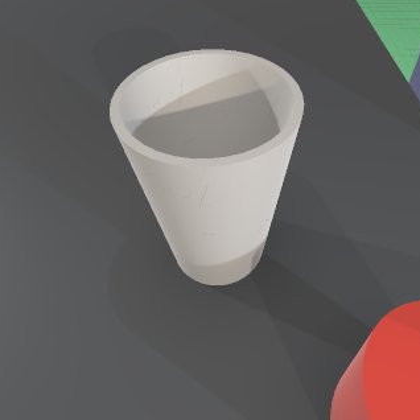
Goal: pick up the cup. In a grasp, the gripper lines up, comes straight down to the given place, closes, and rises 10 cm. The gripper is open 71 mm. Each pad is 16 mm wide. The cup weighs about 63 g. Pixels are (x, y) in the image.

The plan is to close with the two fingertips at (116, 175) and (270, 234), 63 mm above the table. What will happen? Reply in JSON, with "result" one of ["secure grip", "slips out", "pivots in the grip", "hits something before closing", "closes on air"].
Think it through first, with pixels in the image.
Way in: clear.
The fingers overlap it by 38 mm from their tips.
Width at the pads: 62 mm
Once gripped, the pads press on it about 20° from head-on.
Weight: about 63 g
Center of mass: (215, 187), 24 mm horizontally from the middle of where it's gripped
The pads can hold that.
Answer: {"result": "secure grip"}
